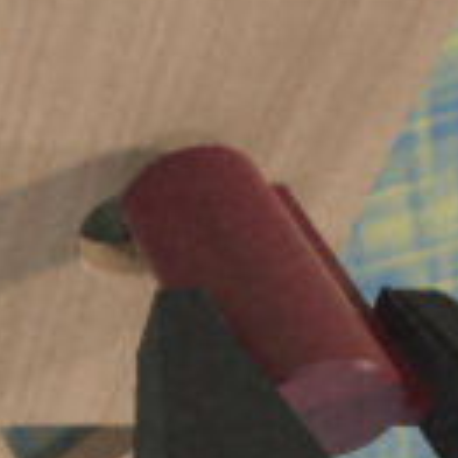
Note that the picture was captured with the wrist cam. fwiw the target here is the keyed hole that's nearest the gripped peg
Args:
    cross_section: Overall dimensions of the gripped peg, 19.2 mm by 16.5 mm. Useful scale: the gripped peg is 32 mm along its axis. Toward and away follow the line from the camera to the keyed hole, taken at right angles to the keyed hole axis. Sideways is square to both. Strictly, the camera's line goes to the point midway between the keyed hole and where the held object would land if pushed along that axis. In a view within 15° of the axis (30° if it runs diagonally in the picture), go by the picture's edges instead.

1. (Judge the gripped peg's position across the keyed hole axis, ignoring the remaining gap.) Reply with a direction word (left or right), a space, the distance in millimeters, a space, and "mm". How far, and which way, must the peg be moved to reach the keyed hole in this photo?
left 7 mm
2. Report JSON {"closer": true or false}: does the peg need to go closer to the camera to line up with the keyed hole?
{"closer": false}
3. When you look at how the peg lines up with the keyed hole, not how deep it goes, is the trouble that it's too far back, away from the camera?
No
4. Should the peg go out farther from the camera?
Yes
